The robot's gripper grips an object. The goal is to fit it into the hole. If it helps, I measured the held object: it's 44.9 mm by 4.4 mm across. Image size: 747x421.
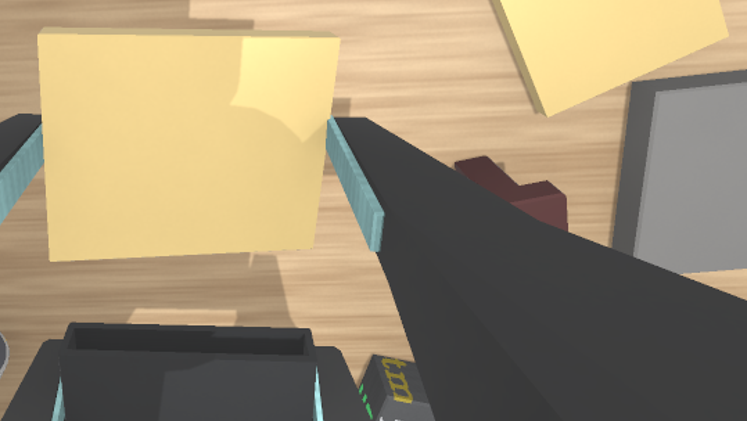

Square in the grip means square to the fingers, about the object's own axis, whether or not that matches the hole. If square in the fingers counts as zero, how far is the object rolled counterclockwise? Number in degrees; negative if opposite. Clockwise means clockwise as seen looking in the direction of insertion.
+10
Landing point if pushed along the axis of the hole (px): (186, 351)
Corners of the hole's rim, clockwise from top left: (74, 327), (304, 333), (309, 355), (66, 349)
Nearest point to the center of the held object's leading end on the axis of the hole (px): (185, 239)
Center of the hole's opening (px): (187, 341)
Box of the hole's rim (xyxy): [66, 327, 309, 355]
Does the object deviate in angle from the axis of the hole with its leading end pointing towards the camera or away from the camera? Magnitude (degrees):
Away, 1°
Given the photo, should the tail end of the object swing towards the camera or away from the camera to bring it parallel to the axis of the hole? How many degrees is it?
Away, 1°
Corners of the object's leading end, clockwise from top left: (53, 245), (304, 234), (312, 249), (49, 262)
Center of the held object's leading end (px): (184, 247)
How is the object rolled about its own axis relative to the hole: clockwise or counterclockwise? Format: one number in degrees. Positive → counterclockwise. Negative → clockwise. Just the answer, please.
+10
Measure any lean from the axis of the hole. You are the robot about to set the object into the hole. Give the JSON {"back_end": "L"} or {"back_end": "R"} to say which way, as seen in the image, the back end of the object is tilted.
{"back_end": "R"}
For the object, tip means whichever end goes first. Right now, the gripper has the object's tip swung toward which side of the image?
Left
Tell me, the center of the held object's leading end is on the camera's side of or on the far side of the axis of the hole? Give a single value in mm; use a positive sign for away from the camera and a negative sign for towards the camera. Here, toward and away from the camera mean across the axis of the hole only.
-2
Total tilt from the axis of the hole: 3°
